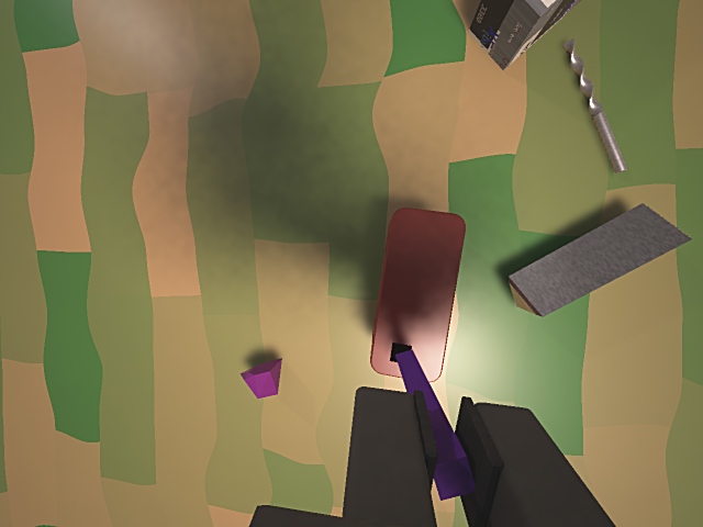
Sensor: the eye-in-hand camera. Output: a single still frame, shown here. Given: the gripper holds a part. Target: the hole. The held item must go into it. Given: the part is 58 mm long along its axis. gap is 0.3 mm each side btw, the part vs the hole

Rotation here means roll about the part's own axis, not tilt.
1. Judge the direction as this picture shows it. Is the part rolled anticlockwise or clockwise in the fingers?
Anticlockwise
